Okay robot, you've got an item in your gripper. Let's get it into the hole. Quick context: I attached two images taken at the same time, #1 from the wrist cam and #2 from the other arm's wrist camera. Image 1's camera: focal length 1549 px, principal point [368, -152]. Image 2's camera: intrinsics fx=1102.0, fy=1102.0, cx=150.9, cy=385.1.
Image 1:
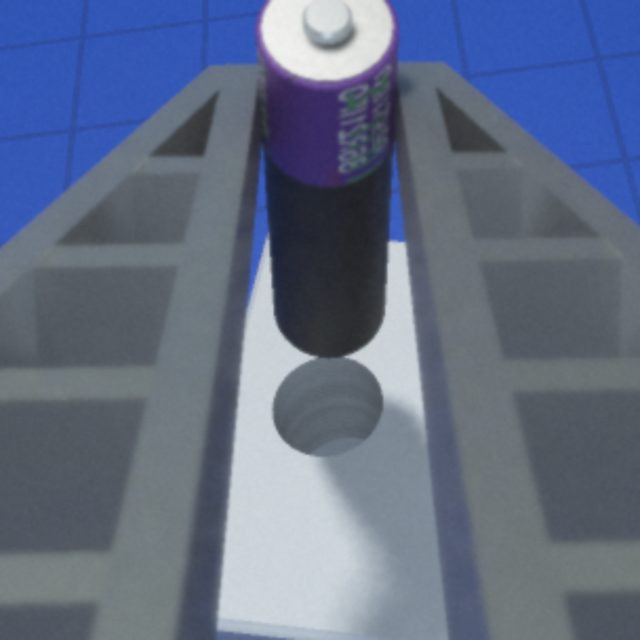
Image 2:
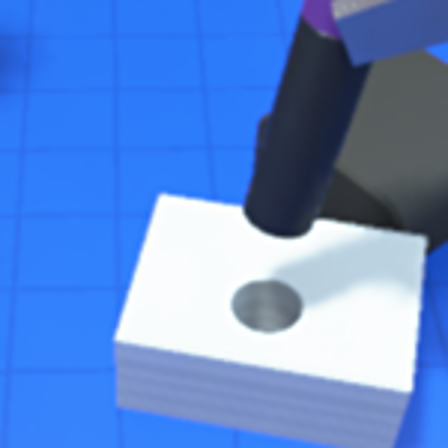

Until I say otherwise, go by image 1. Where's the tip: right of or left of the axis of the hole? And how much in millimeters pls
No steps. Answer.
Right, 2.2 mm
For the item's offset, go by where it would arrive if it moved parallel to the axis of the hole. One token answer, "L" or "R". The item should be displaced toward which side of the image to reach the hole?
L
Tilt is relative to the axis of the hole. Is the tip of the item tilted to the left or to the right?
The tip is tilted to the left.
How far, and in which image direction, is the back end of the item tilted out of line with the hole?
5° to the right
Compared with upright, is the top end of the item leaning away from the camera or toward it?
toward
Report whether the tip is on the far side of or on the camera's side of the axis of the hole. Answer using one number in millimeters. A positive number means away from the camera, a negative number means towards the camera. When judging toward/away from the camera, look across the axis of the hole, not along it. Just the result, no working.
-0.5
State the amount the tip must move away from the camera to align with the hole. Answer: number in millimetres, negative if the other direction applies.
0.5
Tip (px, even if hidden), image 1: [329, 306]
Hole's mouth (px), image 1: [327, 405]
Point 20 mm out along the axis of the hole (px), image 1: [299, 281]
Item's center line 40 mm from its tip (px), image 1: [327, 58]
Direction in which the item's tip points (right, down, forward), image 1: [-0.01, 0.68, 0.73]
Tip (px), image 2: [277, 218]
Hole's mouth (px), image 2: [266, 305]
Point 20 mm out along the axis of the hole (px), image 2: [280, 208]
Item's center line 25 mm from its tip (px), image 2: [329, 59]
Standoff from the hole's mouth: 16.0 mm
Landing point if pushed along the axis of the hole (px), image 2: [266, 294]
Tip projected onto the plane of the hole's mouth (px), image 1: [350, 403]
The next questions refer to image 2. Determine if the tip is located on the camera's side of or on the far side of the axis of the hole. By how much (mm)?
Far side, 2.3 mm
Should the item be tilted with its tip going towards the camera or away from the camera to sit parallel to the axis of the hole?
Away
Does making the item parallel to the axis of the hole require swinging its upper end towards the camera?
Yes
